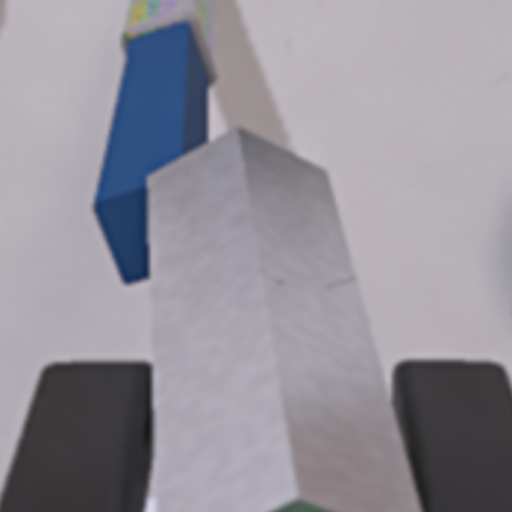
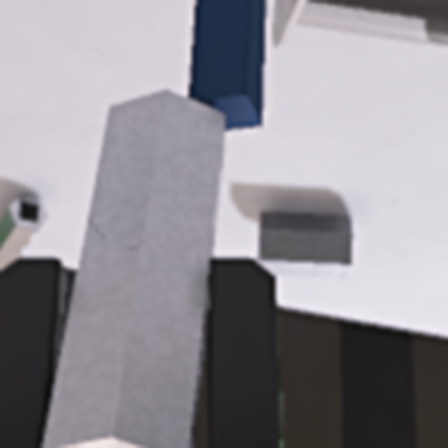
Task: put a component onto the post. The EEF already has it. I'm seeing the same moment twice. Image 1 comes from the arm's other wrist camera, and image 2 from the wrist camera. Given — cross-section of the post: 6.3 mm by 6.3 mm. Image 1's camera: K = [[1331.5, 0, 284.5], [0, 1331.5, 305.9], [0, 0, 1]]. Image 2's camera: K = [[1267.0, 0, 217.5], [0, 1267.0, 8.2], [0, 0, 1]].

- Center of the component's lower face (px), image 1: [237, 216]
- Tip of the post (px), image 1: [152, 231]
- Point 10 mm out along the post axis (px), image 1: [146, 292]
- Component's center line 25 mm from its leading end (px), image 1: [272, 456]
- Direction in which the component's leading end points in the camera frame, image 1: [-0.10, -0.54, 0.84]
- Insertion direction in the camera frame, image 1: [-0.05, -0.42, 0.91]
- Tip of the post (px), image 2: [225, 115]
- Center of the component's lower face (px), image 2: [168, 128]
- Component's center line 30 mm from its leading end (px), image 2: [126, 406]
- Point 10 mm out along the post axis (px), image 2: [221, 204]
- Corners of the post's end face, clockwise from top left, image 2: [185, 102], [246, 95], [264, 126], [205, 133]
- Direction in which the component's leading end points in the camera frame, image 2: [0.09, -0.72, 0.69]
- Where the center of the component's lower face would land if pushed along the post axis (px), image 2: [168, 119]
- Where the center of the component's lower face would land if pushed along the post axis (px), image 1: [237, 211]

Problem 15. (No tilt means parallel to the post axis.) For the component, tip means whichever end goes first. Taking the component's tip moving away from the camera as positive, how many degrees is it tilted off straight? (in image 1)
-8.1°

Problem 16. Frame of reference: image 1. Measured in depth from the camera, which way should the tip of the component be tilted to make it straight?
Away from the camera

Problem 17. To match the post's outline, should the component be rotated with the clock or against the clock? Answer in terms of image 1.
against

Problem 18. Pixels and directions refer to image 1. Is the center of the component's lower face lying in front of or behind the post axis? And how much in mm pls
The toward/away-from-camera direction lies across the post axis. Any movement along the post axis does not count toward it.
In front, 1.6 mm

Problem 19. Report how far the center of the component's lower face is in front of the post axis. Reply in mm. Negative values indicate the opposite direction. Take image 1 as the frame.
1.6

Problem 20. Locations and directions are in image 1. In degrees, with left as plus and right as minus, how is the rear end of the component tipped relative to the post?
-2.9°

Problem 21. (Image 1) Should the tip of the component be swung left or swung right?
It should be swung right.

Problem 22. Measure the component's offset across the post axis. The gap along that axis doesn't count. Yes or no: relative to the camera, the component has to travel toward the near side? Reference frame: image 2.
Yes

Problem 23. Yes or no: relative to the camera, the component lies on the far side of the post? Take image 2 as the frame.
Yes
